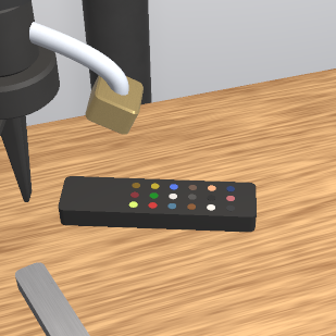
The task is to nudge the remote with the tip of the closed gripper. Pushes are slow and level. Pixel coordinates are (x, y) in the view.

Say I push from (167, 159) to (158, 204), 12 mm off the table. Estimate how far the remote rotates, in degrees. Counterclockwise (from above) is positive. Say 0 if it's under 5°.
0
